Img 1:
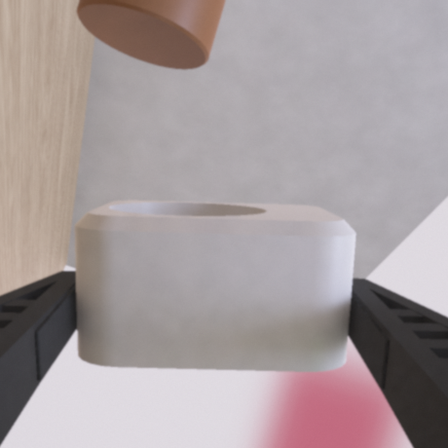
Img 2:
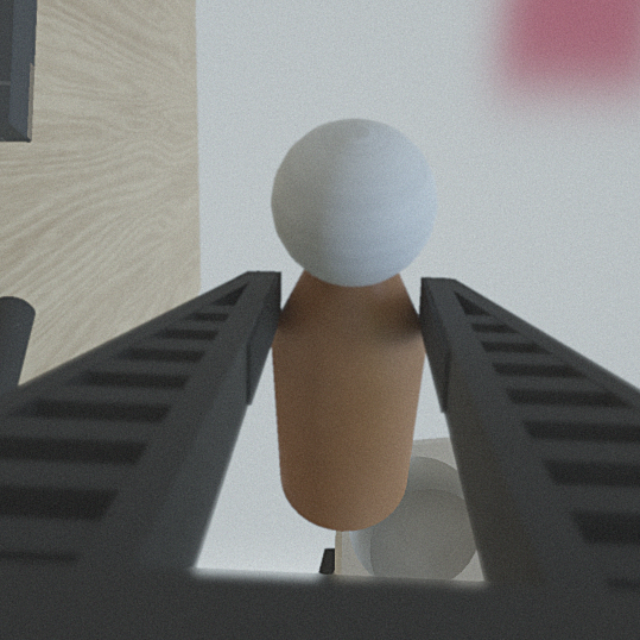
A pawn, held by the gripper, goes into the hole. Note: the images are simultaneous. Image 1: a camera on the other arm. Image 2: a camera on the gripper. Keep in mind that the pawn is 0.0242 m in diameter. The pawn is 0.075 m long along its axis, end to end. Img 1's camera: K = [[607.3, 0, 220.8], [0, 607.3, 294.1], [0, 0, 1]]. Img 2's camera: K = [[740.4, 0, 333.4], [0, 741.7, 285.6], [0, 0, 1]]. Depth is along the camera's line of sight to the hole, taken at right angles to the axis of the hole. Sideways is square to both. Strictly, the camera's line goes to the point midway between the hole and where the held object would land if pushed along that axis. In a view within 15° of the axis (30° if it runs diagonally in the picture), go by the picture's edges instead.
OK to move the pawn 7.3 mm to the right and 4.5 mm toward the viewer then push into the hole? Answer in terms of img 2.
Not yet. Tilt the pawn's rear end 19° to the left and 3° toward the viewer, pivoting on its leading end. Then make that move, and push it straight in.
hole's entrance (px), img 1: [188, 208]
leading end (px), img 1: [143, 39]
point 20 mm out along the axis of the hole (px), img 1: [190, 97]
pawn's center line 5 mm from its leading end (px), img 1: [150, 12]
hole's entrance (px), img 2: [413, 520]
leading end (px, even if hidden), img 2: [343, 473]
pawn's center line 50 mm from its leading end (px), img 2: [350, 283]
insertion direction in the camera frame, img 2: [0.25, 0.56, 0.79]
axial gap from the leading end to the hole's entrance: 29.5 mm
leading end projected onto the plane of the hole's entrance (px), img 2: [375, 521]
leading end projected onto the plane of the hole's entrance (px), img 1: [143, 207]
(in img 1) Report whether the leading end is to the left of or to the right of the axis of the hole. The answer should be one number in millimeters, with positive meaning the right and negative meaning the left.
-8.5
